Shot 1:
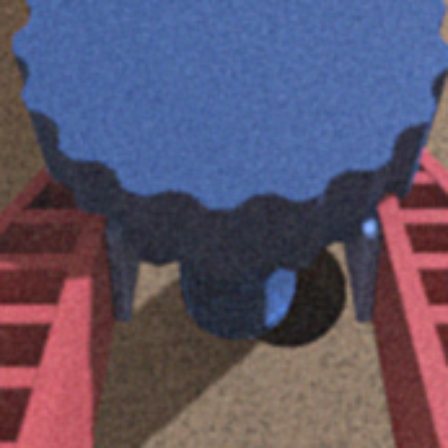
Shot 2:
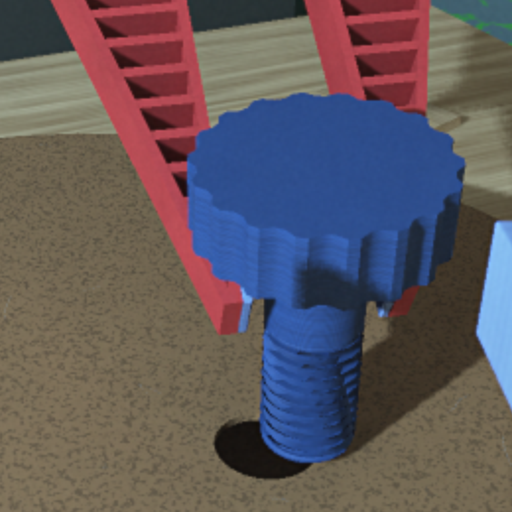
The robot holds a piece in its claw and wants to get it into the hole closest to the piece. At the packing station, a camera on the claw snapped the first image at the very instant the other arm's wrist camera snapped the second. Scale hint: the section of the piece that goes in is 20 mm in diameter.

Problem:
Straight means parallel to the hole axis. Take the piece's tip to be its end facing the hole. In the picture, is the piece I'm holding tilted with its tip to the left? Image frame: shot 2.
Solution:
No

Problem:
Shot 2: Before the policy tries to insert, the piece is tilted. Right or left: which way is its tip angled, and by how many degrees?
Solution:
Right, 2.2 degrees

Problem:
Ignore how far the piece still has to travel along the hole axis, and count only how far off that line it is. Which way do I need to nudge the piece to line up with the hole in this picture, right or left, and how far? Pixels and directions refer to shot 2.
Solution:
Left, 8.2 mm

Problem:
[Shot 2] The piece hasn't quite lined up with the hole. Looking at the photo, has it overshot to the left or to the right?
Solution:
It has overshot to the right.

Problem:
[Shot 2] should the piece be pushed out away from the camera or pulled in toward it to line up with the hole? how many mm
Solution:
pulled in toward the camera, 3.3 mm

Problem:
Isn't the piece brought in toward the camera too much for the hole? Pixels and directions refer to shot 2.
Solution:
No

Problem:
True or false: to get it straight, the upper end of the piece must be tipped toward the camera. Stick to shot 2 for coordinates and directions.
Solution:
False

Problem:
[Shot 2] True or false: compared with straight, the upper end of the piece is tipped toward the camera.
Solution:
True
